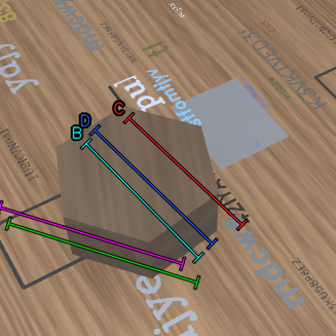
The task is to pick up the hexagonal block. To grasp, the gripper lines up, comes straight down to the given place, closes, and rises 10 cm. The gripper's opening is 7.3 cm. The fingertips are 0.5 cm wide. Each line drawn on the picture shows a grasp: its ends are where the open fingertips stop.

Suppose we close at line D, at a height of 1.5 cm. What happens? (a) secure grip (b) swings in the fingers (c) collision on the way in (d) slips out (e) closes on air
a
